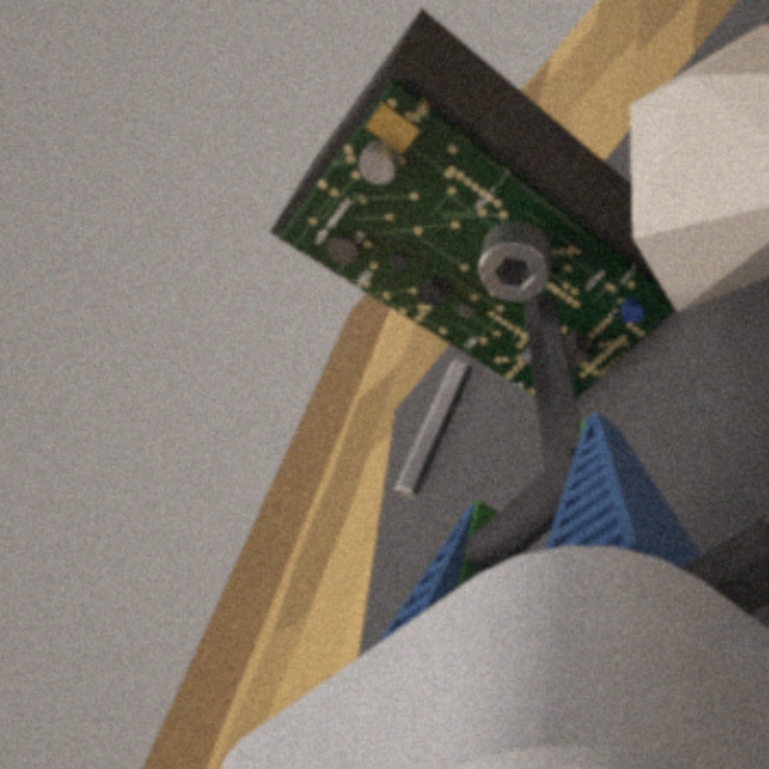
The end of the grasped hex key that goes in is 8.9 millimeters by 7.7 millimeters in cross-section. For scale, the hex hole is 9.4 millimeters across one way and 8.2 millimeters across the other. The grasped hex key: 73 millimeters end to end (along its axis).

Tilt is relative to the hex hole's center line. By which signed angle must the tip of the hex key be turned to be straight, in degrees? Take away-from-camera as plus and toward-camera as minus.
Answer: -8°
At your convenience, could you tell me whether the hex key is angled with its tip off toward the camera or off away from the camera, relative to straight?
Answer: Away
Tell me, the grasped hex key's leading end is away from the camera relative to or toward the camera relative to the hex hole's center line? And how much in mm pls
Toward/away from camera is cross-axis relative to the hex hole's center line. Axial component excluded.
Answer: away, 5.0 mm
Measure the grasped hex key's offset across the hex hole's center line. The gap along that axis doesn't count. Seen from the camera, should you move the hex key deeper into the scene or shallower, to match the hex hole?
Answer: Shallower
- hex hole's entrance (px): (514, 273)
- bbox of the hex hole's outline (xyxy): [496, 258, 532, 288]
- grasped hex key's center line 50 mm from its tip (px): (560, 420)
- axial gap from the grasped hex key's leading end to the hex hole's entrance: 6.2 mm
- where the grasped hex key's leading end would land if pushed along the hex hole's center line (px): (542, 293)
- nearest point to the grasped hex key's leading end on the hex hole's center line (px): (512, 287)
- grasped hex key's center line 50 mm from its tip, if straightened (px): (531, 444)
